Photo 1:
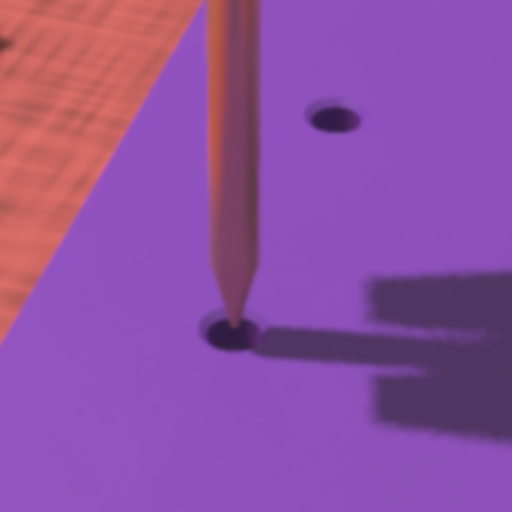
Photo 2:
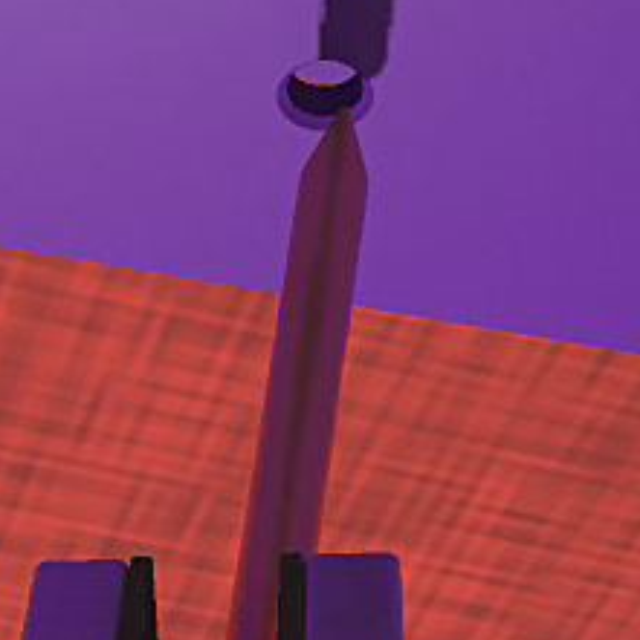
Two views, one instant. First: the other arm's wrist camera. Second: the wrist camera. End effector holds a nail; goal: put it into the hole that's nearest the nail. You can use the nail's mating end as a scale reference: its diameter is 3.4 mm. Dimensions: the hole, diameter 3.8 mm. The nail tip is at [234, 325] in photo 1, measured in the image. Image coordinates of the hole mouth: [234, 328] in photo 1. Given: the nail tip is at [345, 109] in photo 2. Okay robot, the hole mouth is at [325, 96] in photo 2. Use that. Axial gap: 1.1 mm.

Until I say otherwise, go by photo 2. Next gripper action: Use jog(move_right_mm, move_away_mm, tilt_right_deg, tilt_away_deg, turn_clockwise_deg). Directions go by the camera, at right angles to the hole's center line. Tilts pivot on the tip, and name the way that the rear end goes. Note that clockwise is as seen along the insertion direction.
jog(-1.0, 0.1, 7, 0, 0)
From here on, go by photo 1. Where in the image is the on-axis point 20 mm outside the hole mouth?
[230, 80]
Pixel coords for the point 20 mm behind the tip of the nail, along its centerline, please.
[233, 55]
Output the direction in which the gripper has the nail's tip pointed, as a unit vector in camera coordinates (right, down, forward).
[0.02, 0.85, 0.53]
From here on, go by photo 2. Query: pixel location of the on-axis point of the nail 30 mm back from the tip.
[273, 588]
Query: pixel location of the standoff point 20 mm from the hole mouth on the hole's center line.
[329, 398]
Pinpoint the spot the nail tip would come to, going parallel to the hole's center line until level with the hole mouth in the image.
[344, 94]
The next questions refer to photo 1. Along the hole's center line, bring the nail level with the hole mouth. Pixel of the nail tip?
[234, 338]
